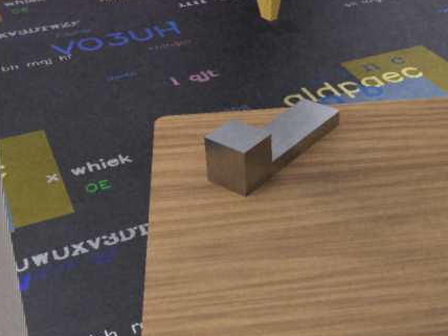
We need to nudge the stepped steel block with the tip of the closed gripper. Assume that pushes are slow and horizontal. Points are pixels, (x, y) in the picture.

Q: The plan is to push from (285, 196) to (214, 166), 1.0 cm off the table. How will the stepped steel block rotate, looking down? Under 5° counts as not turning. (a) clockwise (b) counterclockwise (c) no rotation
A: a
